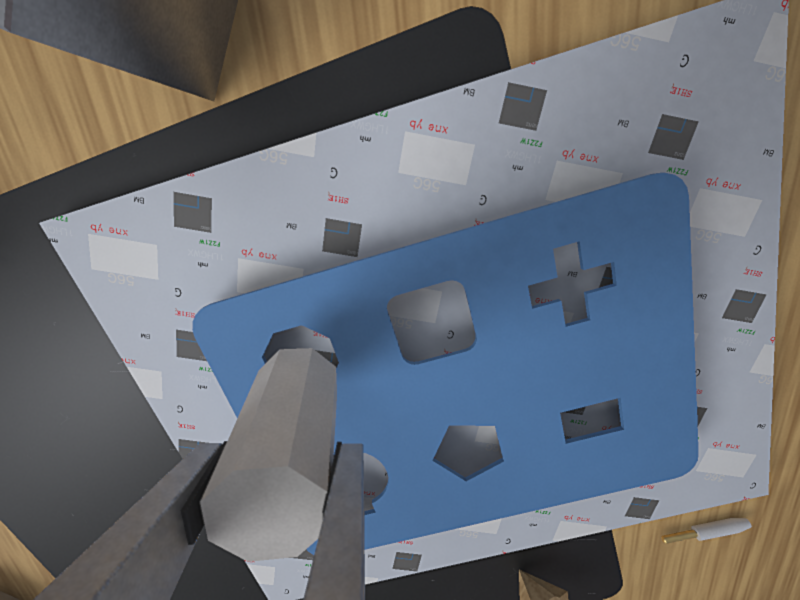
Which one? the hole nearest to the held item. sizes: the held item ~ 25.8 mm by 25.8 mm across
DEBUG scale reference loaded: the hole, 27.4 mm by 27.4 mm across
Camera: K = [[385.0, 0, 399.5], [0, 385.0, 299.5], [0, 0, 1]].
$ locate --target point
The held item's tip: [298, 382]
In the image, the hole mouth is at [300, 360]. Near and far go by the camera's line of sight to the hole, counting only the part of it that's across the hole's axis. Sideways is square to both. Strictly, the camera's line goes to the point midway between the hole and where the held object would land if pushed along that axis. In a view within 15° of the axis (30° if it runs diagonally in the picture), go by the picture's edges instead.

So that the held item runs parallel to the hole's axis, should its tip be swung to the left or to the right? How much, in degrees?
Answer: 5 deg right
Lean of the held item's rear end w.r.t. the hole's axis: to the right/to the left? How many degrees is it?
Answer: 5 deg right
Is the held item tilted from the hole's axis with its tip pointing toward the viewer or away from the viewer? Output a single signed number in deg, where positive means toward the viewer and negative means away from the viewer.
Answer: -3
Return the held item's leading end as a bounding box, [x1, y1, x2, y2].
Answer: [259, 348, 336, 414]
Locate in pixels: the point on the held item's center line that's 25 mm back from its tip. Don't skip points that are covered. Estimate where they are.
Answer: [288, 428]
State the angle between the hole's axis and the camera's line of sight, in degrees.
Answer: 31
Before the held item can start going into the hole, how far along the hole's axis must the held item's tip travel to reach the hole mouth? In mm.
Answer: 15.4 mm
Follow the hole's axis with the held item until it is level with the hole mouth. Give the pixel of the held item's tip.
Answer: [308, 360]
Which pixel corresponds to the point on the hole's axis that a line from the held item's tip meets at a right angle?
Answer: [290, 382]
